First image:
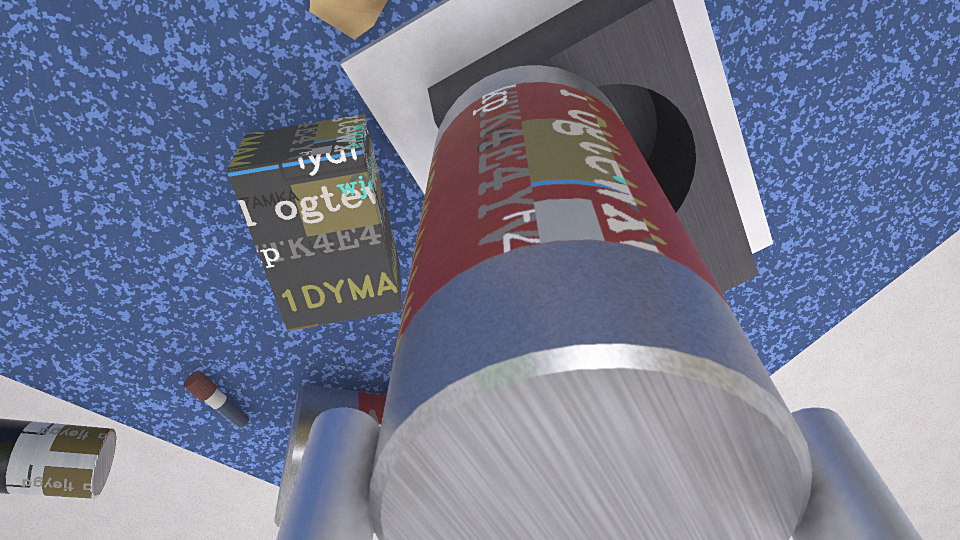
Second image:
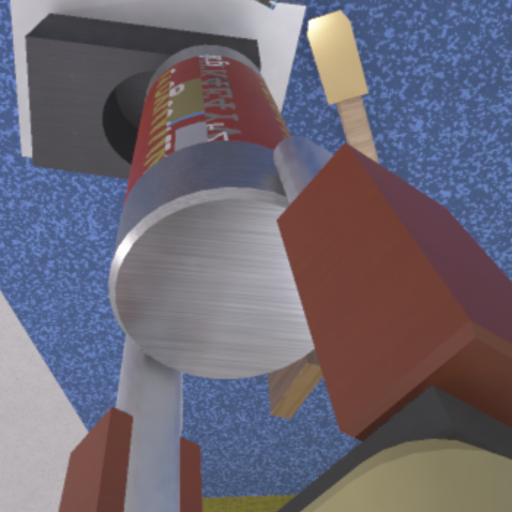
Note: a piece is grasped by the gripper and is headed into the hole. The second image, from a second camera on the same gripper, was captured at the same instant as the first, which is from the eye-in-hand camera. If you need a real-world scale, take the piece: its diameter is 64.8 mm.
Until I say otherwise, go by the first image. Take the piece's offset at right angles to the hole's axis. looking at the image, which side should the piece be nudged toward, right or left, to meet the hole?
right
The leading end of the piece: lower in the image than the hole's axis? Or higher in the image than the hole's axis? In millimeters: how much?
Higher, 11.0 mm
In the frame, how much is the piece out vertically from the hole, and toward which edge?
11.0 mm, toward the top edge
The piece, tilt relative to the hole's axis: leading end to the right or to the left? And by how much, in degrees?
Right, 8.0 degrees
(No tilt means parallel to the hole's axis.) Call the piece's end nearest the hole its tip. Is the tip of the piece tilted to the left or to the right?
The tip is tilted to the right.
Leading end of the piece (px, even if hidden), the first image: (529, 161)
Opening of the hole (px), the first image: (605, 177)
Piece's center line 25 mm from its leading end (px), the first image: (534, 193)
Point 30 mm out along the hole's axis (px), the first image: (633, 215)
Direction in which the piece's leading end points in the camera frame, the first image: [0.00, -0.52, 0.85]
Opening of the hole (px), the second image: (161, 125)
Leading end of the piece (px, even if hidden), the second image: (206, 103)
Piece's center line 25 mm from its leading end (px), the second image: (209, 122)
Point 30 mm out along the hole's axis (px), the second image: (154, 155)
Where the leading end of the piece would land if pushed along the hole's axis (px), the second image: (207, 97)
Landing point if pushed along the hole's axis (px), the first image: (525, 153)
